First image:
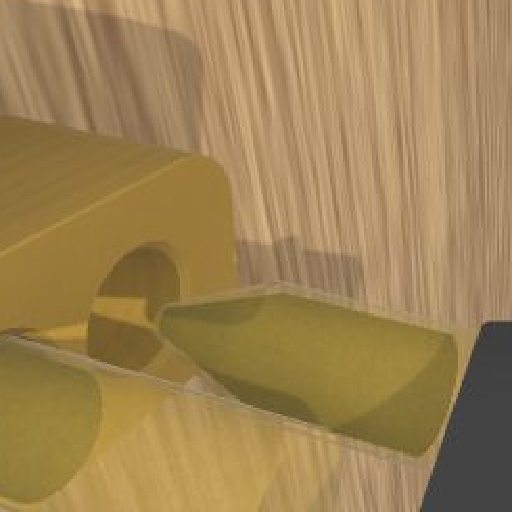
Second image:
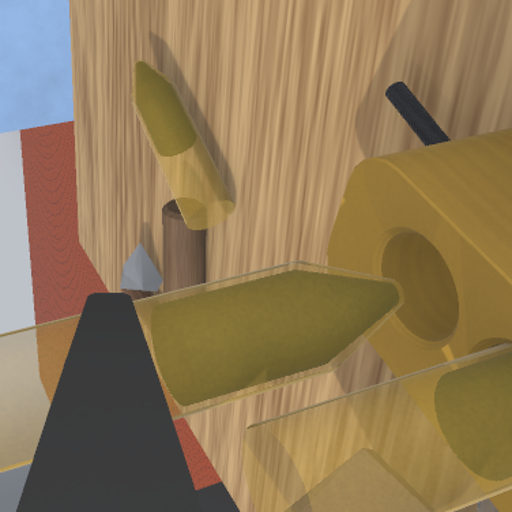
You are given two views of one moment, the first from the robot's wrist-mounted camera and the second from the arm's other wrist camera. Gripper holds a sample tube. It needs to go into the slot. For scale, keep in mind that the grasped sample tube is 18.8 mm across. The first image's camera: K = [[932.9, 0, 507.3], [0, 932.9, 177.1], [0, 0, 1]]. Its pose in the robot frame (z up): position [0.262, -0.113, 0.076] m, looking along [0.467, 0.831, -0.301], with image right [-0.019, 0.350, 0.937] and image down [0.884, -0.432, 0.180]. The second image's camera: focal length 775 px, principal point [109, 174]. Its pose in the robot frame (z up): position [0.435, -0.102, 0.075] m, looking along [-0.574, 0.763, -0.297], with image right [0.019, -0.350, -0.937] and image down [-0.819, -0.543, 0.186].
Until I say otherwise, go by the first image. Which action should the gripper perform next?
It's lined up and straight, so guide it straight in.
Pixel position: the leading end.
[163, 320]
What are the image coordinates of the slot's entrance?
[142, 314]
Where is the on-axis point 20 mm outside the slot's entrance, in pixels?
[262, 347]
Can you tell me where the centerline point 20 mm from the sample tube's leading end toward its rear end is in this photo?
[284, 353]
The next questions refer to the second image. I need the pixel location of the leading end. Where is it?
[395, 292]
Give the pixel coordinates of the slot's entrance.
[412, 288]
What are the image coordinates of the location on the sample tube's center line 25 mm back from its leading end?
[267, 327]
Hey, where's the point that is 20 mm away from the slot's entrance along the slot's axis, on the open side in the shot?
[313, 315]
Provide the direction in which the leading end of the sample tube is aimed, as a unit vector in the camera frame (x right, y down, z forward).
[0.94, -0.18, 0.30]
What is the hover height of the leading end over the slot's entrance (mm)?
3.5
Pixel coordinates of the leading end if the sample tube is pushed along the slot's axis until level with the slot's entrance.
[412, 288]
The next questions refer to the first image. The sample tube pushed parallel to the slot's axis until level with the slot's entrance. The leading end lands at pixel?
[142, 314]
